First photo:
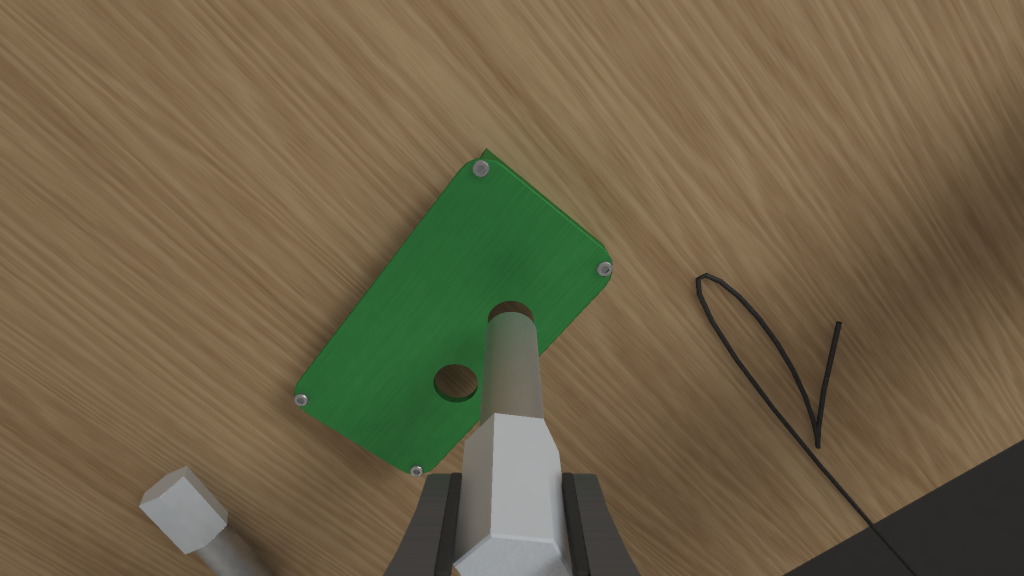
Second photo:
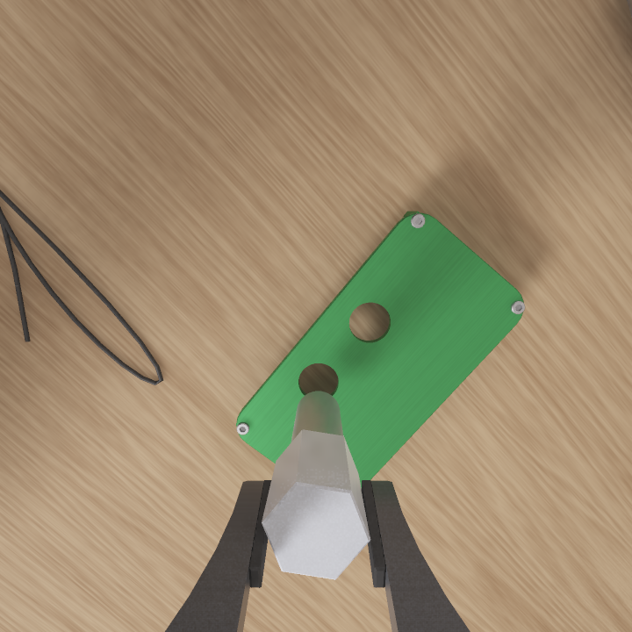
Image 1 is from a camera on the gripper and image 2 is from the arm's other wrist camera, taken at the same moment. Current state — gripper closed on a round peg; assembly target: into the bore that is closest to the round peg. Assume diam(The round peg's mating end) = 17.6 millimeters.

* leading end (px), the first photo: (511, 333)
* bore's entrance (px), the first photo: (510, 322)
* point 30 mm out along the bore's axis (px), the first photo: (510, 361)
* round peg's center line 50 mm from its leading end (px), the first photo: (512, 440)
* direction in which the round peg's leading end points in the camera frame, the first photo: [-0.01, -0.48, 0.88]
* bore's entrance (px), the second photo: (318, 382)
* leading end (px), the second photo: (318, 412)
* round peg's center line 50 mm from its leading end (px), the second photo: (317, 464)
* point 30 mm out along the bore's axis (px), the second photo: (318, 411)
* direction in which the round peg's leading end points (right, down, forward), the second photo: [0.01, -0.10, 0.99]
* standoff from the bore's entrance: 20.0 mm
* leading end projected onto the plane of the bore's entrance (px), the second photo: (318, 393)
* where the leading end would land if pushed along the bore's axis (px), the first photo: (511, 310)
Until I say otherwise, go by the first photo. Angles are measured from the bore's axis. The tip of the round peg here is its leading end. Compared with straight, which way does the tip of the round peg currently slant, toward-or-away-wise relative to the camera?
Toward the camera
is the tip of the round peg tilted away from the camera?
no
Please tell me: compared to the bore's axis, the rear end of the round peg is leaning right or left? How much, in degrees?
0°
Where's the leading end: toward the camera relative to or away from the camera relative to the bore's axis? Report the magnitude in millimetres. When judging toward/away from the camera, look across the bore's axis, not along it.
toward, 5.1 mm
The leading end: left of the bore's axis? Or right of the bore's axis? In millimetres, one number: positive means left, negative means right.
-0.1
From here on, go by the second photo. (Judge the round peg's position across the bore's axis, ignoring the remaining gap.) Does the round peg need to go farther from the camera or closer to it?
Closer to the camera, by 5.1 mm.
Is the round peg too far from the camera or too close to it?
Too far from the camera, by 5.1 mm.
